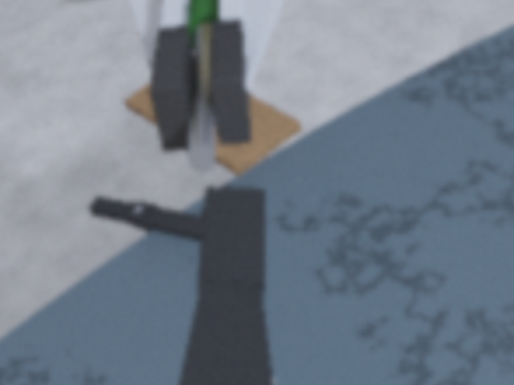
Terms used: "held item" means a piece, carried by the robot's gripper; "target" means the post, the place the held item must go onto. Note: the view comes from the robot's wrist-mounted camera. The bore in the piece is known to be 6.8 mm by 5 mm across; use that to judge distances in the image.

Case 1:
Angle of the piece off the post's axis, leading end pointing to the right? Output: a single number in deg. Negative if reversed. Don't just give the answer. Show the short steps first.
Leading end at [234, 213]
30 mm back along its center line: [228, 353]
If it were straight, that would be at [235, 355]
The difference has a component of 7.8 px to the left
At about 7.4 px/mm, that's 7.8 / 7.4 = 1.1 mm
Its back end leans asin(1.1 / 30) = 2° that way, so its leading end points to the right
=> 2

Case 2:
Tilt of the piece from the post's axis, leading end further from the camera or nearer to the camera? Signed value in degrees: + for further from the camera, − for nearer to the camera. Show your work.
Leading end at [234, 213]
30 mm back along its center line: [228, 353]
If it were straight, that would be at [235, 355]
The difference has a component of 1.2 px nearer to the camera
At about 4.72 px/mm, that's 1.2 / 4.72 = 0.3 mm
Its back end leans asin(0.3 / 30) = 1° that way, so its leading end points further from the camera
=> 1

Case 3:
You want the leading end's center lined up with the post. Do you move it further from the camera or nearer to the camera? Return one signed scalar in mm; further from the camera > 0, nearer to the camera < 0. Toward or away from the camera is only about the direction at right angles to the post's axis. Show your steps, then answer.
Leading end at [234, 213], post at [201, 158]
Gap along the axis ≈ 17.1 mm
Pushed straight on, it lands at [234, 151]
Its miss has a component of 7.8 px nearer to the camera
Scale that way ≈ 4.51 px/mm
Offset = 7.8 / 4.51 = 1.7 mm
=> 1.7
